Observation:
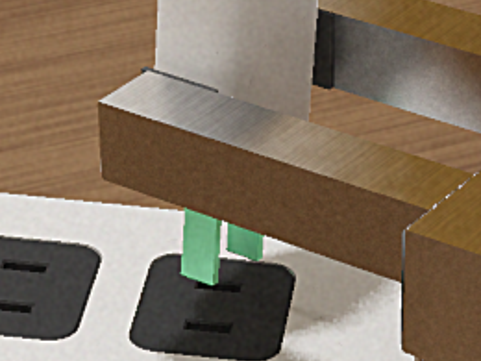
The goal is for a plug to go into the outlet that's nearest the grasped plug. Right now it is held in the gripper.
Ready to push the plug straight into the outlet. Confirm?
Not yet. Swing the plug's tail end 7° to the near side, pivoting on its lower end. Turn it 28° counterclockwise, as seen from its tail end. Shift the plug 1.1 mm left. Then push it straight in.
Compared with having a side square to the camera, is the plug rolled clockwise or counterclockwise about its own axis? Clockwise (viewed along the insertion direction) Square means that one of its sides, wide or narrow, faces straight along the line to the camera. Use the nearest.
Clockwise
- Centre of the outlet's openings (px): x=213, y=305
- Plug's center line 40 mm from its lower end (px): x=236, y=35
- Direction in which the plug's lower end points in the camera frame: [-0.06, 0.90, 0.43]
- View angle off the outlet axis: 58°
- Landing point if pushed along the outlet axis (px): x=220, y=306
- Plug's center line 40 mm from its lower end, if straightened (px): x=230, y=47
